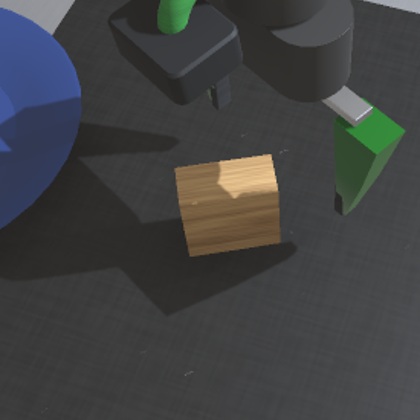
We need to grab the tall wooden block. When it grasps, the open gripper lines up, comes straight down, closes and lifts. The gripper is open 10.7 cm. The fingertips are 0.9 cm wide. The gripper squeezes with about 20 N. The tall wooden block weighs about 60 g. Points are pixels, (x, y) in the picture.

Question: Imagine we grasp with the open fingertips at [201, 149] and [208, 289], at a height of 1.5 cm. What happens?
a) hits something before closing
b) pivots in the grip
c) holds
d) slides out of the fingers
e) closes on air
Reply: c
